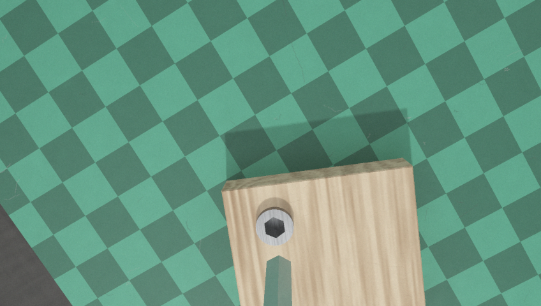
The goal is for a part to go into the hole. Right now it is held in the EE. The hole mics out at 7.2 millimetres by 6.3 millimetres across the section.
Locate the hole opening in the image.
(274, 227)
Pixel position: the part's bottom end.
(278, 266)
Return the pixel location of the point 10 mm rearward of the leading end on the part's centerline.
(278, 289)
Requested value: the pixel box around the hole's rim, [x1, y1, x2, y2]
[264, 217, 284, 237]
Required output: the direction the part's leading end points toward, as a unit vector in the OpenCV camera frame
[0.03, -0.28, 0.96]
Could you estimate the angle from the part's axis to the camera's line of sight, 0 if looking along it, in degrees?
30
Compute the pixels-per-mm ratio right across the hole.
3.1
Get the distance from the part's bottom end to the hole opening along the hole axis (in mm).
39.3
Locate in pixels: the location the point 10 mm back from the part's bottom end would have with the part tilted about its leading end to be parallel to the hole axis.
(277, 285)
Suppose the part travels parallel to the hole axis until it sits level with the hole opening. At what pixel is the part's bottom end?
(281, 215)
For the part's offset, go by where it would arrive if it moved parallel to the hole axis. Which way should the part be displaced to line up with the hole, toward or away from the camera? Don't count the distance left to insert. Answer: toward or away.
away
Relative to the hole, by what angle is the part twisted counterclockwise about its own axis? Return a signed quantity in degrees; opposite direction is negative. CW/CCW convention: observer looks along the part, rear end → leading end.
-8
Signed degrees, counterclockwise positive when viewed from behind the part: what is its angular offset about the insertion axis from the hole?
-8
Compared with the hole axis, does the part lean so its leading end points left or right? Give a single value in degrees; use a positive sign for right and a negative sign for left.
-1
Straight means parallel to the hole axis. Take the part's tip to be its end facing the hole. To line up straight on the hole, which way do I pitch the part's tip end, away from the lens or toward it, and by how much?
Away from the lens, 6°
